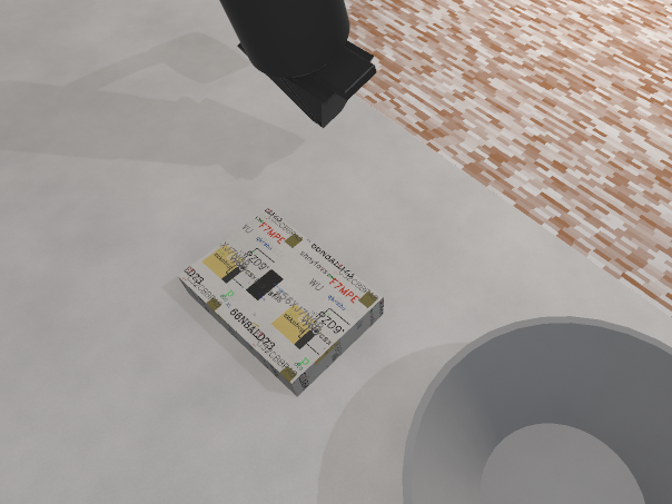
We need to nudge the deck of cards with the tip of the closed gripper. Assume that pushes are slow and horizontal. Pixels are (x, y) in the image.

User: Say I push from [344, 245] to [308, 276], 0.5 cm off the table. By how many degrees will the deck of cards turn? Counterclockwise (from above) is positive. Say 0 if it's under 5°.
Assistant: 0
